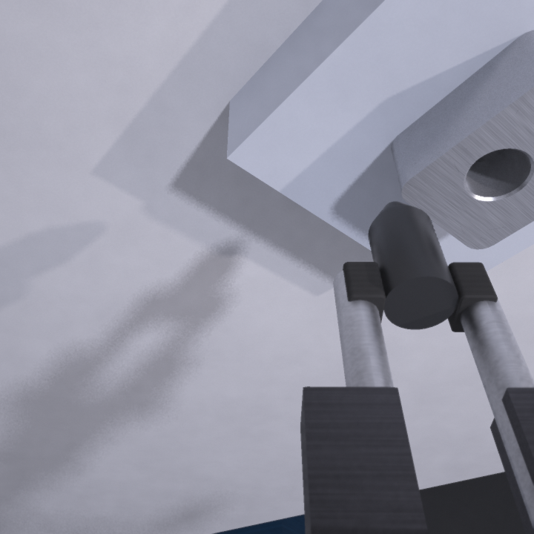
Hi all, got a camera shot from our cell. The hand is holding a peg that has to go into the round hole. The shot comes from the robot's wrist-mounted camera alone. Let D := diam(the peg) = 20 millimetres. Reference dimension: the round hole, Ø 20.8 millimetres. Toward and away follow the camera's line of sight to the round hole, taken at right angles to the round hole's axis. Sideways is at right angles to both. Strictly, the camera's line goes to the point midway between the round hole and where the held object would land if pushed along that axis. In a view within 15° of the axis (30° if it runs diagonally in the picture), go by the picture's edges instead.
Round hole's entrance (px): x=498, y=175
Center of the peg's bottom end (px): x=394, y=210
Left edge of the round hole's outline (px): x=466, y=186
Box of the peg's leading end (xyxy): [382, 201, 405, 219]
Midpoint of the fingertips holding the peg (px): x=409, y=279
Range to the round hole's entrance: 21.0 cm
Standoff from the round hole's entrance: 0.0094 m
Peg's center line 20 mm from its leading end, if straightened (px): x=403, y=255
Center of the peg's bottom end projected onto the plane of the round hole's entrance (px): x=389, y=191
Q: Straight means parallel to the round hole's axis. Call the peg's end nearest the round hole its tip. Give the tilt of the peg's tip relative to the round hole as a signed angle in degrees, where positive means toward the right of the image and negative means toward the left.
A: -3°
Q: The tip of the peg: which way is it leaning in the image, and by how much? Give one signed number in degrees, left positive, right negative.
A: 3°
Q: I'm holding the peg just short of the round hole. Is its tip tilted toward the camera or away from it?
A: Away from the camera.
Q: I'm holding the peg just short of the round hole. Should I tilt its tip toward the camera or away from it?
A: Toward the camera.
